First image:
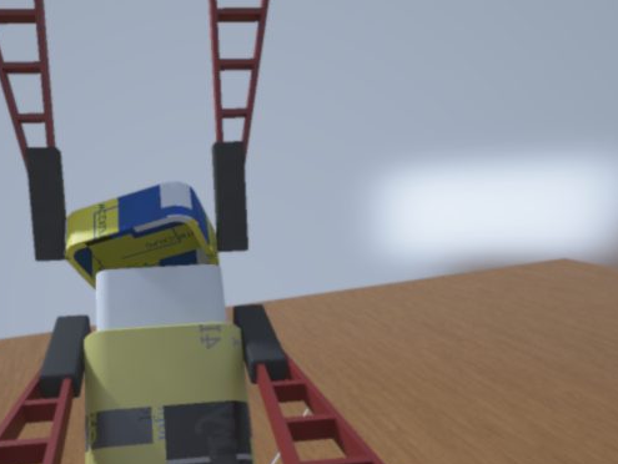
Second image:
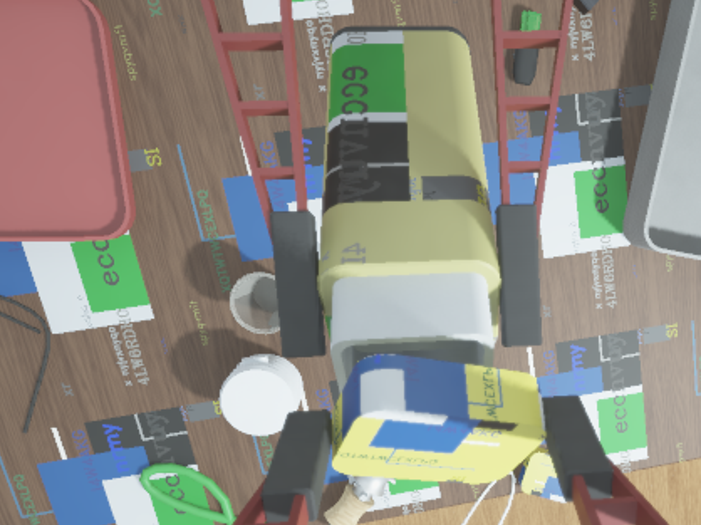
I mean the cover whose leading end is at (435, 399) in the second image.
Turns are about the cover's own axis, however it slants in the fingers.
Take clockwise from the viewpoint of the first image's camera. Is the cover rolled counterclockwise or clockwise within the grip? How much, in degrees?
counterclockwise, 21°

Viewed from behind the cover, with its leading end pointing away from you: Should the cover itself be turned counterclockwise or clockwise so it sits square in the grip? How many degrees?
counterclockwise, 21°

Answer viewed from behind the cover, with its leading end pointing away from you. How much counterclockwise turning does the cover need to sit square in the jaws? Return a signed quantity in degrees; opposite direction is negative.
21
